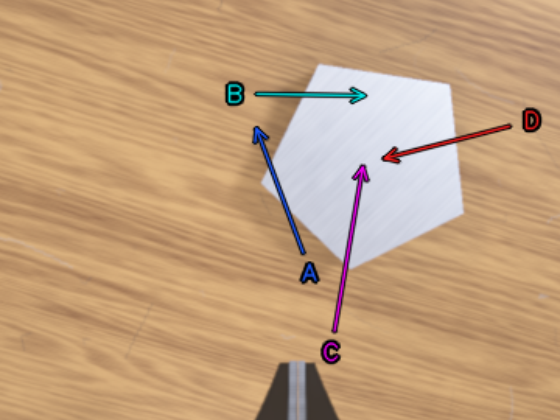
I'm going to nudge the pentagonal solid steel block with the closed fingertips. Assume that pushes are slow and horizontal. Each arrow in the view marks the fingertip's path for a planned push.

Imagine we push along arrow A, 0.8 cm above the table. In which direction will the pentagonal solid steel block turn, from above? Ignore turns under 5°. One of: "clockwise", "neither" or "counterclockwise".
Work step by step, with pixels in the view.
The push goes from (303, 253) to (256, 128).
In the view, it goes mostly up.
The center of mass is at (365, 162).
The push's line passes left of the center of mass.
Pushing up, left of the center of mass, turns it clockwise.
Answer: clockwise
